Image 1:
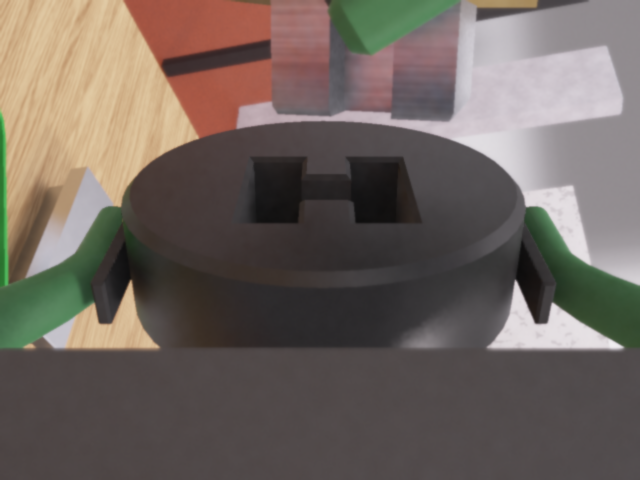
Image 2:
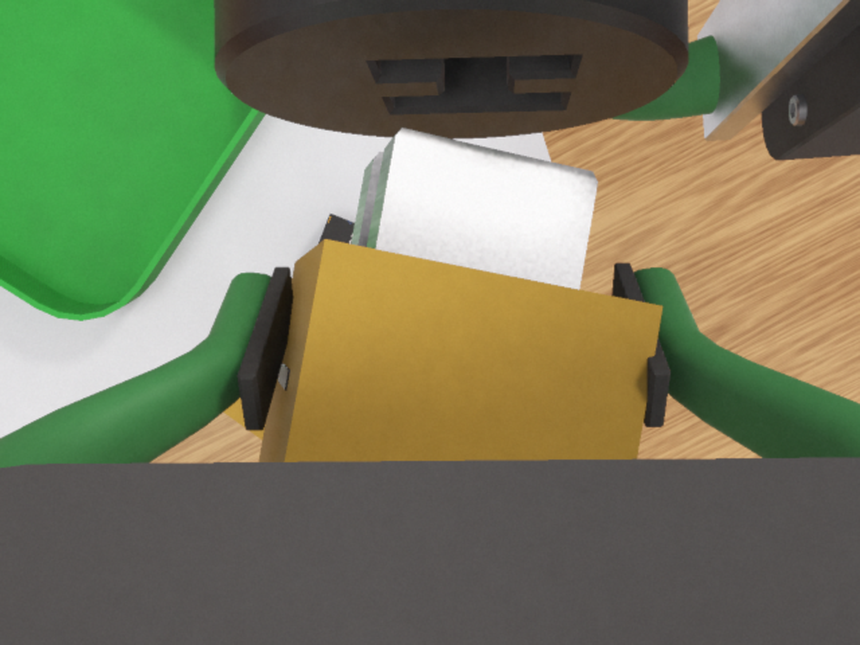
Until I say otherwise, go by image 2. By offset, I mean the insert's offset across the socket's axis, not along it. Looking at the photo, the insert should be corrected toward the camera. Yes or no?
No

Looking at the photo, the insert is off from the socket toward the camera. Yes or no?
Yes

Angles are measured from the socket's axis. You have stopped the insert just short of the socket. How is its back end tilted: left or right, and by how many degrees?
Left, 11°
